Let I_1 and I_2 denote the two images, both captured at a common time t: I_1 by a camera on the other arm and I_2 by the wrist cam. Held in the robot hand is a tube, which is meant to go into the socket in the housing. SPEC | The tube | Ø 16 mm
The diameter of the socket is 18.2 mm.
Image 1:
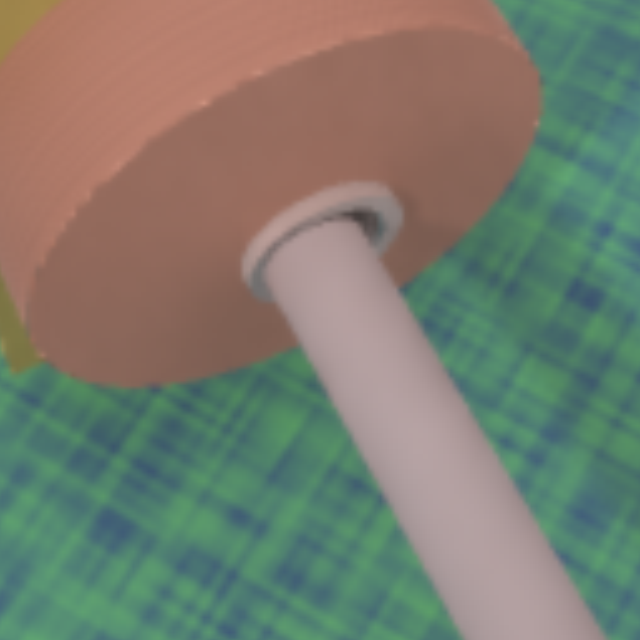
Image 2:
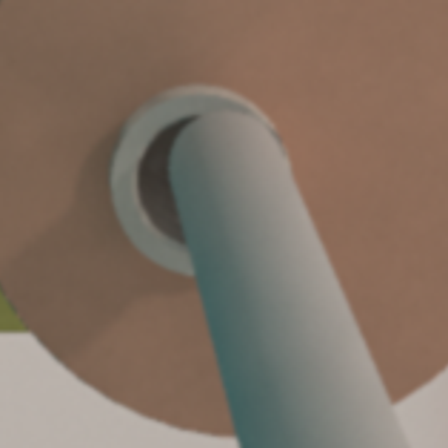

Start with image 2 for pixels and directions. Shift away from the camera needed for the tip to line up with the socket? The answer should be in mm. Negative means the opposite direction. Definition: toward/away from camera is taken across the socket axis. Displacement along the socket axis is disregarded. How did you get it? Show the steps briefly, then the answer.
Image 2: tip at x=226, y=168, socket at x=202, y=185
Image 1: tip at x=312, y=253, socket at x=326, y=250
Let g be the gap along the axis, d the offset away from image 2's camera, and s the offset to the right in image 2
s ≈ 4.0 mm
In image 2 it looks -1.2 mm out along the axis: 0.46 g + 0.89 d - 0.02 s = -1.2
In image 1 it looks -0.7 mm out along the axis: 0.9 g - 0.02 d - 0.43 s = -0.7
Solving: g = 1.1 mm, d = -1.8 mm
=> 1.8

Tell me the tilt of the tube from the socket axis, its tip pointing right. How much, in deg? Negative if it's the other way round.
0

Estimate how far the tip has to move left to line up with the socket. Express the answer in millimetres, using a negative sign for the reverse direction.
4.0
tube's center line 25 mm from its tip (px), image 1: x=393, y=394
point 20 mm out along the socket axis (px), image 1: x=389, y=361
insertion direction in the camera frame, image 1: [-0.43, -0.73, 0.53]
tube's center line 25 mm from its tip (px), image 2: x=262, y=272
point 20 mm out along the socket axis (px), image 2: x=226, y=265
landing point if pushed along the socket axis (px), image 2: x=224, y=164
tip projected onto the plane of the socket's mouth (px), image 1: x=309, y=247
